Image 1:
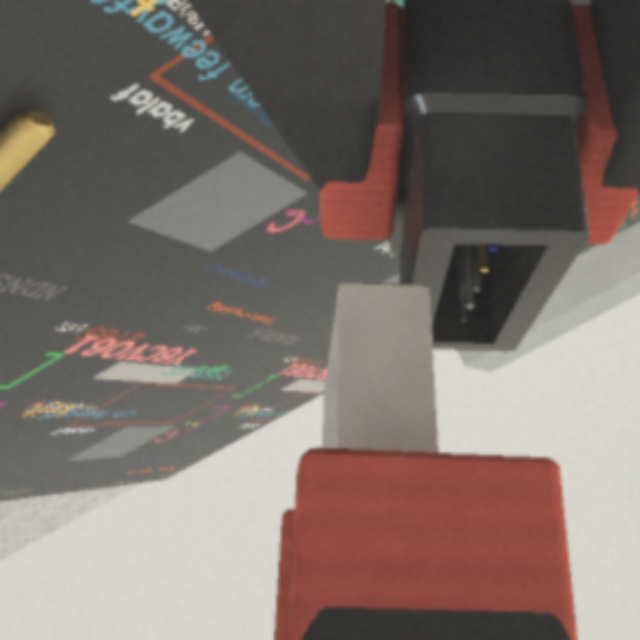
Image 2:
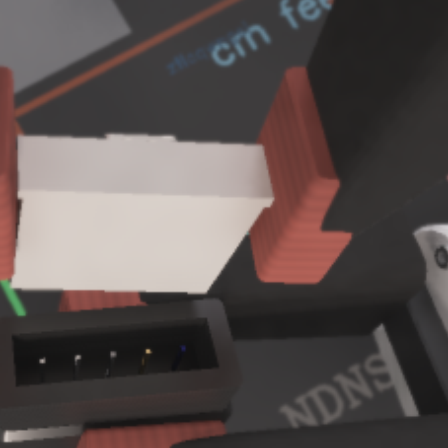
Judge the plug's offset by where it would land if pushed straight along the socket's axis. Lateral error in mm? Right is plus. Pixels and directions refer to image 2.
-3.9 mm
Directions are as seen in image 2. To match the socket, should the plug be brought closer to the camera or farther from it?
Closer
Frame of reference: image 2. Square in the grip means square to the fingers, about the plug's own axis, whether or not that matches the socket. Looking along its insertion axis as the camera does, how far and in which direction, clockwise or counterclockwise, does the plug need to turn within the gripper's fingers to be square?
It needs to turn 2° clockwise in the fingers.
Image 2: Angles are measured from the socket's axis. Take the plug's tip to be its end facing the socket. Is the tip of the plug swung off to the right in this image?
No.
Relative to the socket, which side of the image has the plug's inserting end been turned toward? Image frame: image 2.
Left
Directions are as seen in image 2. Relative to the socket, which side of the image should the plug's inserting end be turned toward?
Right
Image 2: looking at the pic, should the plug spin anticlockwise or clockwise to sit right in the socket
anticlockwise
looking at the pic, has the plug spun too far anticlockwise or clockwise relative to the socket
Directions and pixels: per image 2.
clockwise
